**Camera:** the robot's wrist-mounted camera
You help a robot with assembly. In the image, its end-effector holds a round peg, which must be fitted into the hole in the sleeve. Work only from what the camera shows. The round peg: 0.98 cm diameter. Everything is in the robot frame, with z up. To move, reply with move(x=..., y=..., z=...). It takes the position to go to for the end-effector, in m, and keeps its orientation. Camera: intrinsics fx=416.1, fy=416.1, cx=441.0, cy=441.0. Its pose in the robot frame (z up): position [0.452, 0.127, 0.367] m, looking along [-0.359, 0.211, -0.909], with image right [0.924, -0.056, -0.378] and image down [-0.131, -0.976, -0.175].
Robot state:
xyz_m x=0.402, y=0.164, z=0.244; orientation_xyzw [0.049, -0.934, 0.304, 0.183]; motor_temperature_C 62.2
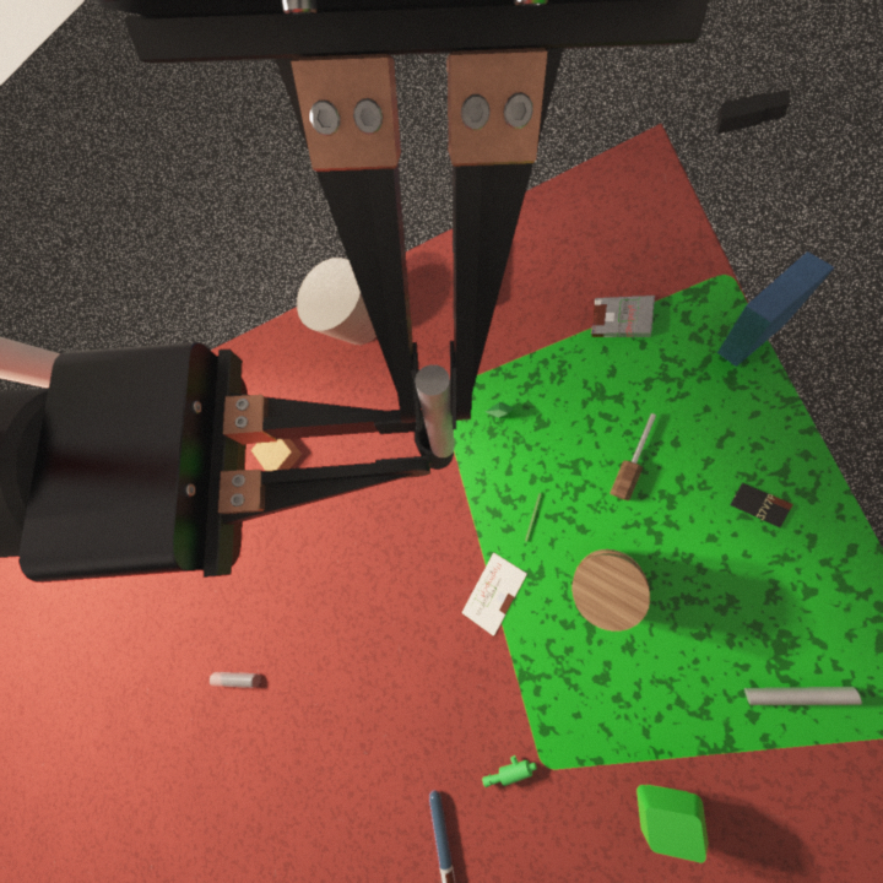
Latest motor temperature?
62.2 C
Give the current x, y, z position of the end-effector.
x=0.402, y=0.164, z=0.244
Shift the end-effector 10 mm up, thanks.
move(x=0.402, y=0.164, z=0.254)
